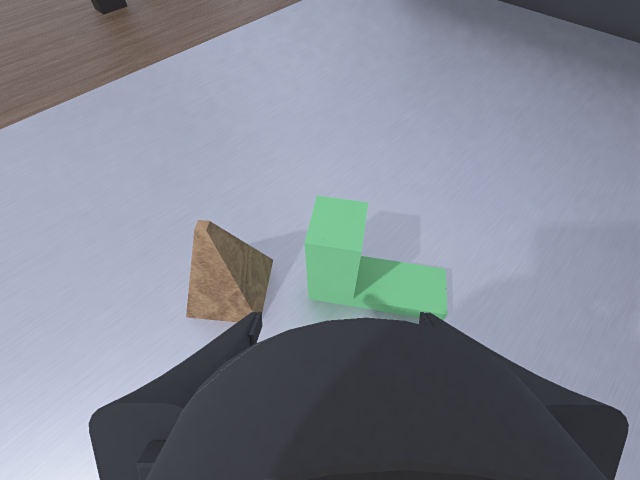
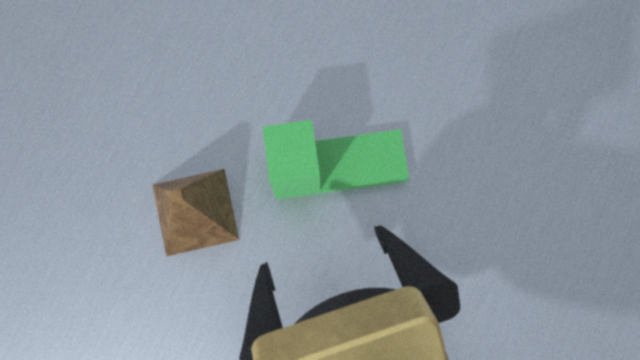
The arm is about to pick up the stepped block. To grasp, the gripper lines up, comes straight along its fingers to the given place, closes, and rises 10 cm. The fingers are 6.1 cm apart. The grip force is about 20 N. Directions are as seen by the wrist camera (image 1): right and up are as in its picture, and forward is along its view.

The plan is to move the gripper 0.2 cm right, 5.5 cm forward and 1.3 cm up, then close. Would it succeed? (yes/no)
no

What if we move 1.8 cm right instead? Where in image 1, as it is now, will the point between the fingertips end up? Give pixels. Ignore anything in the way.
[386, 318]

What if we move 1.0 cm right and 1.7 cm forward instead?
[360, 309]

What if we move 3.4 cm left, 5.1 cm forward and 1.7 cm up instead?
[272, 264]

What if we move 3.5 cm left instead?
[249, 318]

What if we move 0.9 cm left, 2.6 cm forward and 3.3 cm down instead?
[317, 376]
